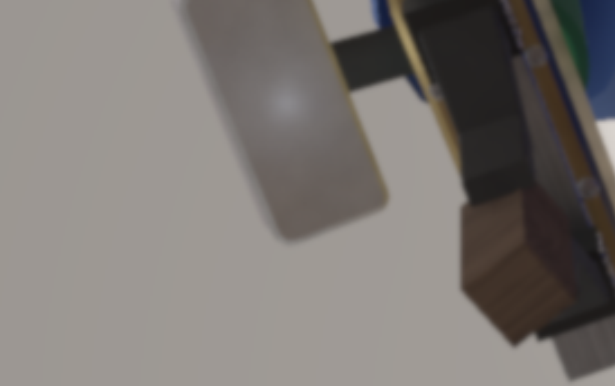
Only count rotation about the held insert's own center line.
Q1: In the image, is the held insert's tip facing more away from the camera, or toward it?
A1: Toward

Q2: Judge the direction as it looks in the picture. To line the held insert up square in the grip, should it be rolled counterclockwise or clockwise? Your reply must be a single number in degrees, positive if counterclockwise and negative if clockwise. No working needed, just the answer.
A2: -19

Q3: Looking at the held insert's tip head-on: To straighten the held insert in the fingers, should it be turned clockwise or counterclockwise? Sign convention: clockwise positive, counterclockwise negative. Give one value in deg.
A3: +19
